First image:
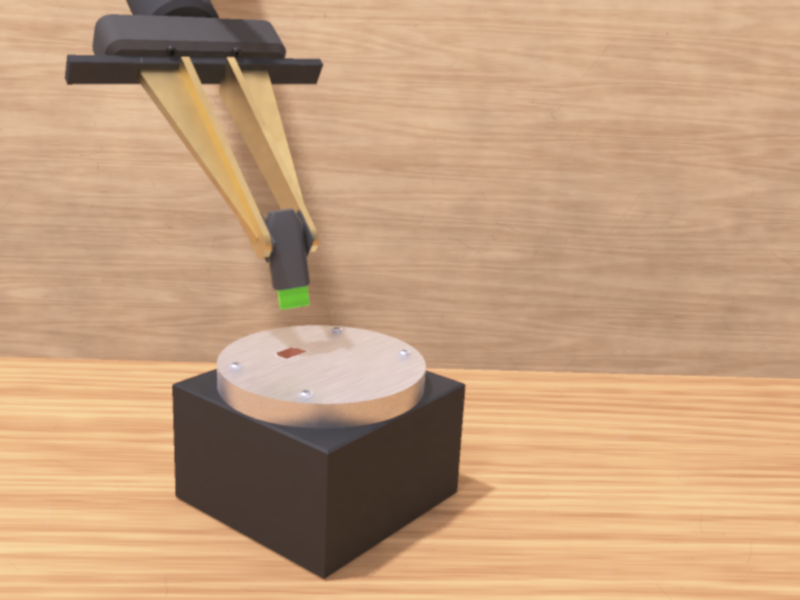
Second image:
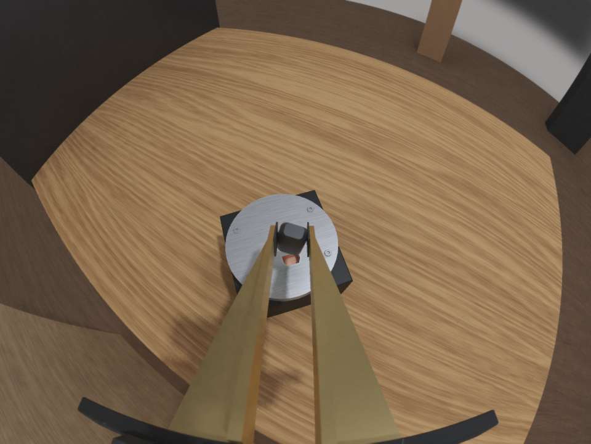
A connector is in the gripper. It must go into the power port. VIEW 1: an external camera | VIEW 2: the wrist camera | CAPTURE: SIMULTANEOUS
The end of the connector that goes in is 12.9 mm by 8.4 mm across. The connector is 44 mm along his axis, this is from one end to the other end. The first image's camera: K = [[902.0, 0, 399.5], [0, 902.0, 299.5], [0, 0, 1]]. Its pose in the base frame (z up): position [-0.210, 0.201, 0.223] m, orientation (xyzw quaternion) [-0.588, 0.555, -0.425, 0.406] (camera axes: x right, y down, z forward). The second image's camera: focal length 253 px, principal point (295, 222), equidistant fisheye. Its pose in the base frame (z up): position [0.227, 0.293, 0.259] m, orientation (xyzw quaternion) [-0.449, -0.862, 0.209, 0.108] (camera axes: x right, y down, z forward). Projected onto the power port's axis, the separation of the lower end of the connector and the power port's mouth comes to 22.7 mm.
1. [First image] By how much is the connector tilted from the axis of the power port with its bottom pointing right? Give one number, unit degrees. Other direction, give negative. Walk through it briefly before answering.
Bottom at (294, 305)
30 mm back along its center line: (285, 240)
If it were straight, that would be at (295, 241)
The difference has a component of 10.0 px left
At about 2.27 px/mm, that's 10.0 / 2.27 = 4.4 mm
Its upper end leans asin(4.4 / 30) = 8° that way, so its bottom points right
So: 8
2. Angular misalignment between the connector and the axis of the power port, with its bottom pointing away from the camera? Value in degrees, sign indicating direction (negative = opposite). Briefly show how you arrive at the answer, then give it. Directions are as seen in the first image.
If it were straight, the connector would be seen about 71° from end-on
It's seen about 77° from end-on
Its upper end leans 77 - 71 = 6° away from the camera, so its bottom points toward the camera
So: -6
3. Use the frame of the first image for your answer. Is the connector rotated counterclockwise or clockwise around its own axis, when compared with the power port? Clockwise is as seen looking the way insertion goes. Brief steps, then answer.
Across its bottom, its midline runs from (280, 308) to (307, 303)
Matched to the power port, that would run from (283, 309) to (304, 302)
So it's rolled about 34° clockwise
So: Clockwise
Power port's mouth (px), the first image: (290, 352)
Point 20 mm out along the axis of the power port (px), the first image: (290, 311)
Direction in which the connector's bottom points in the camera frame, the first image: [0.11, 0.97, 0.23]
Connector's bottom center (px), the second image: (289, 248)
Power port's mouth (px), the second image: (291, 259)
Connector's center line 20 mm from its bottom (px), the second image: (291, 241)
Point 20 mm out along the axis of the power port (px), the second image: (291, 250)
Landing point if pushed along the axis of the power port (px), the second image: (289, 258)
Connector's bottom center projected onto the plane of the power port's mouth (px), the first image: (293, 352)
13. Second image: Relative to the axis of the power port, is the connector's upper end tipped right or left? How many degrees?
4 deg right
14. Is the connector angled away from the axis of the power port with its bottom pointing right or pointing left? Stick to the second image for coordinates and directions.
Left
